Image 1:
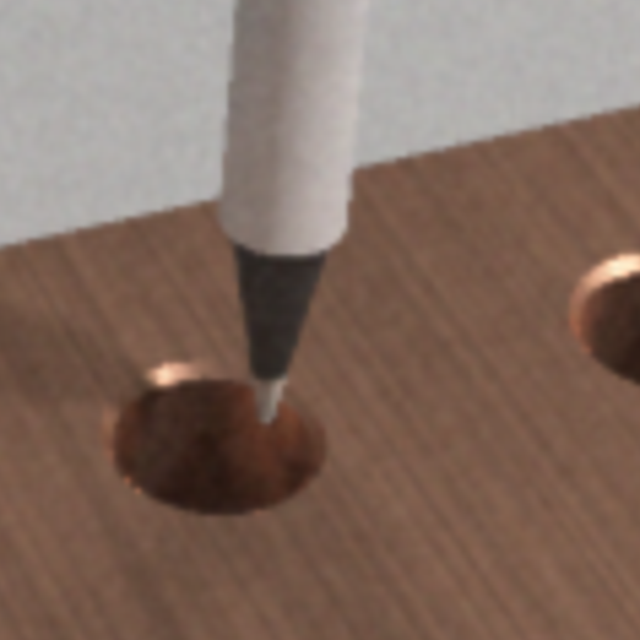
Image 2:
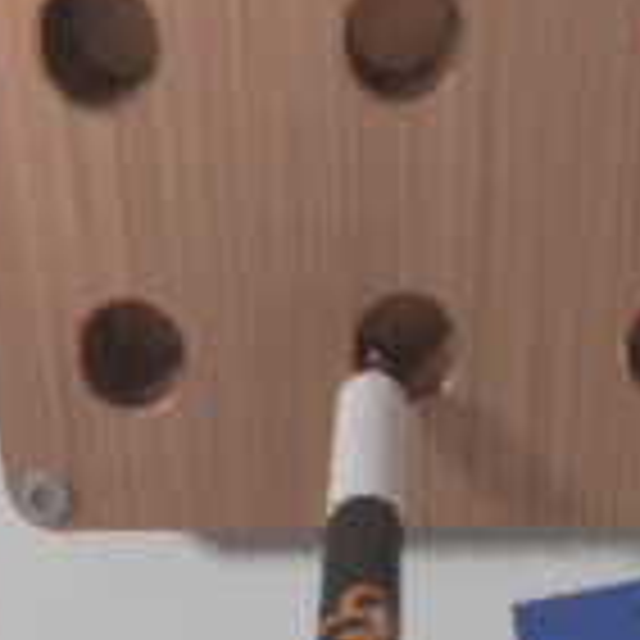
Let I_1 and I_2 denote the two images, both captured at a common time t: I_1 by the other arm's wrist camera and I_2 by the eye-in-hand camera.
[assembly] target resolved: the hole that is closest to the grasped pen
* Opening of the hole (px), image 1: [213, 436]
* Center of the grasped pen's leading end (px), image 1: [264, 420]
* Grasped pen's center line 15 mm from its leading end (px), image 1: [281, 232]
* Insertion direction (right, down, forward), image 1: [-0.05, 0.78, 0.62]
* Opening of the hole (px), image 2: [404, 352]
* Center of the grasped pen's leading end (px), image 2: [374, 355]
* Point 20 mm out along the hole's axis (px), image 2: [407, 401]
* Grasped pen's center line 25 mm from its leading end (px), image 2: [369, 437]
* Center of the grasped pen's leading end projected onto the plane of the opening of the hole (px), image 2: [374, 354]
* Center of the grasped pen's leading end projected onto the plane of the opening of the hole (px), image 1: [264, 422]

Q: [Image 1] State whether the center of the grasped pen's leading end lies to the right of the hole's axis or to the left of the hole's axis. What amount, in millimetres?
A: 3 mm right

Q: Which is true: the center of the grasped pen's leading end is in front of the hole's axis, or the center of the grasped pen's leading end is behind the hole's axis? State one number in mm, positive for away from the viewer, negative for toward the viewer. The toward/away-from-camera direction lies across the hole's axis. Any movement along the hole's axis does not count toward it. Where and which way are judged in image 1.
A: +2

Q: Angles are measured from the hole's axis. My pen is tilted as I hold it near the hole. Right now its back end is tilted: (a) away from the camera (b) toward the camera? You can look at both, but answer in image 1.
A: a

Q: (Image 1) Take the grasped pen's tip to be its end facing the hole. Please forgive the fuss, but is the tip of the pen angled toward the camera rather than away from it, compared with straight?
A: Yes

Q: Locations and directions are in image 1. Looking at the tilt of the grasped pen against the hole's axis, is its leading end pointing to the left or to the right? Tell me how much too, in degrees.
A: 1° right

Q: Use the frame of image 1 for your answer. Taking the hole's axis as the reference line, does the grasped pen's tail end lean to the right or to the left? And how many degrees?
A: 1° left

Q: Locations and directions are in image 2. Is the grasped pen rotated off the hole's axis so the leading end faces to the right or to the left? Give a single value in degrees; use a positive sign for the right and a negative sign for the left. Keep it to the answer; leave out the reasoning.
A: +2
